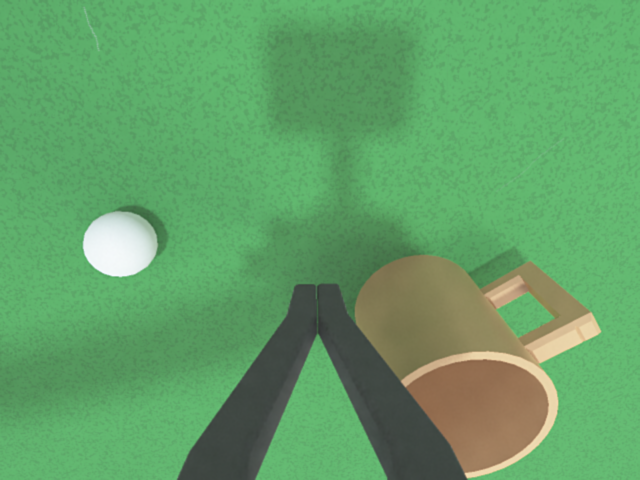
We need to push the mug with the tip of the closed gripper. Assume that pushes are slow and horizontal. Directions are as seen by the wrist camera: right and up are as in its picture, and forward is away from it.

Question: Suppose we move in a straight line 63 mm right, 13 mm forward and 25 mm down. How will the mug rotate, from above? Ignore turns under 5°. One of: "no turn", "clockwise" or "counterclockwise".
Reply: clockwise
